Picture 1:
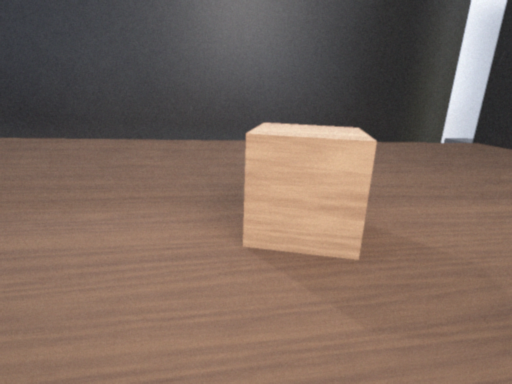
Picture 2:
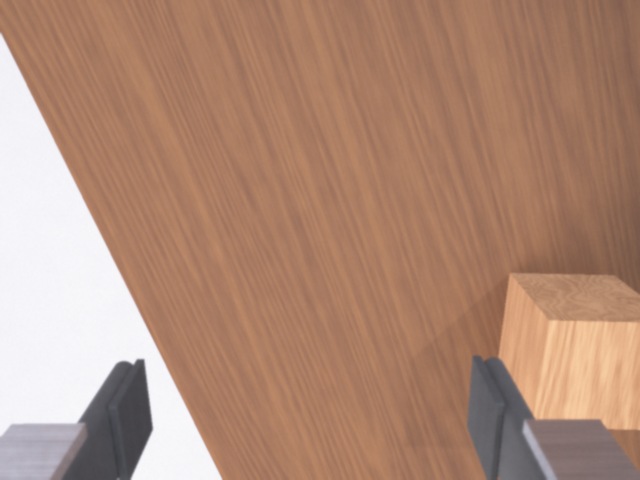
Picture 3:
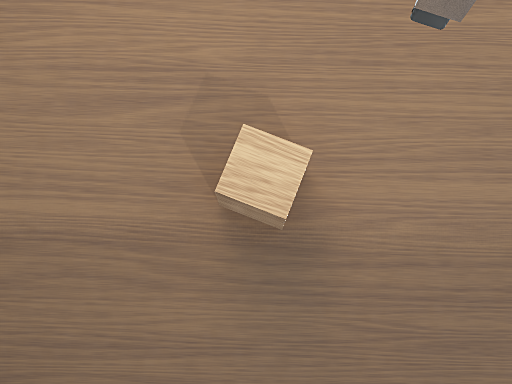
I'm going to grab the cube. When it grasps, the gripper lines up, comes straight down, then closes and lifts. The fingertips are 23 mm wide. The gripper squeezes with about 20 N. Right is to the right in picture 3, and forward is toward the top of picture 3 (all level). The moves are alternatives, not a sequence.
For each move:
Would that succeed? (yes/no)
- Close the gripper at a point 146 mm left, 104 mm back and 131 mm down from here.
yes
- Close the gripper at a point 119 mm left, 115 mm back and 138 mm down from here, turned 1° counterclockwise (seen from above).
yes
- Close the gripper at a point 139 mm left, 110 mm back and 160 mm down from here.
yes
